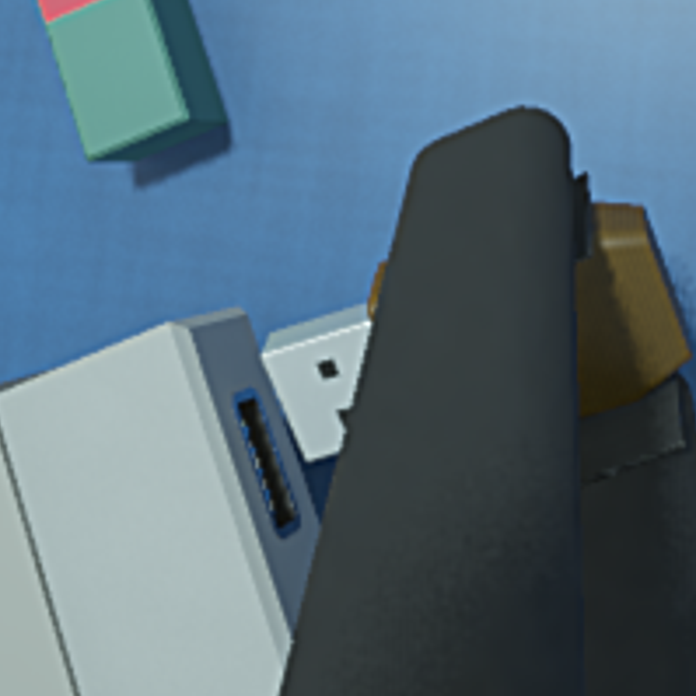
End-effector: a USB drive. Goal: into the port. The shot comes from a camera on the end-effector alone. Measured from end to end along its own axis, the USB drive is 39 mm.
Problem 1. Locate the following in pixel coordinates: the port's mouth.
[266, 461]

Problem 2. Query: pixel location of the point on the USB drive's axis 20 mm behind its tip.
[480, 337]

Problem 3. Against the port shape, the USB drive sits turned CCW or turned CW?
CCW

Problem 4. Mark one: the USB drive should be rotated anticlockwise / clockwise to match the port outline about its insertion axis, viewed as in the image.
clockwise

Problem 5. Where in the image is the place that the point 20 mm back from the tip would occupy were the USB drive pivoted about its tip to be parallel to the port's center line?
[473, 321]

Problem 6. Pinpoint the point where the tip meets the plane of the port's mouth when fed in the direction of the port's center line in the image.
[226, 421]

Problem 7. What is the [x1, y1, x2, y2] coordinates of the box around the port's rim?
[235, 396, 296, 530]

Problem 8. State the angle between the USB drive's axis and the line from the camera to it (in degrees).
70.2

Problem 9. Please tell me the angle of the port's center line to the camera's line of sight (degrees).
66.9

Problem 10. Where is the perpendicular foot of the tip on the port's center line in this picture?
[325, 438]

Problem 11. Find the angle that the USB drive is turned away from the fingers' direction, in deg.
89.4

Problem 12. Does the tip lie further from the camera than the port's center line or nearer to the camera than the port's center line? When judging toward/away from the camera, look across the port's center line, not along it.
nearer

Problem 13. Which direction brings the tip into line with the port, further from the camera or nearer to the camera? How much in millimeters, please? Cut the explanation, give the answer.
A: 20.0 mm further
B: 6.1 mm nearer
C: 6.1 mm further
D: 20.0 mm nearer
C

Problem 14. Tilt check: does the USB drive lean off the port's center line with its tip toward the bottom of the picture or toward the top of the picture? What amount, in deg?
4.7 degrees up

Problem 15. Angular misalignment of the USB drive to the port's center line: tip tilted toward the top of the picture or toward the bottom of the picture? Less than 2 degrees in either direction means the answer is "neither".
up

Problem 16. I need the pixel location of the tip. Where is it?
[287, 397]

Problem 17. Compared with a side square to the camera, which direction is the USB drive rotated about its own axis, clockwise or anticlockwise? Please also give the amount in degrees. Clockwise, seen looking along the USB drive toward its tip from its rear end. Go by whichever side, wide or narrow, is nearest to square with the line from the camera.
26.5 degrees anticlockwise

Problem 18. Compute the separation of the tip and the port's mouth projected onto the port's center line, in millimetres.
6.7
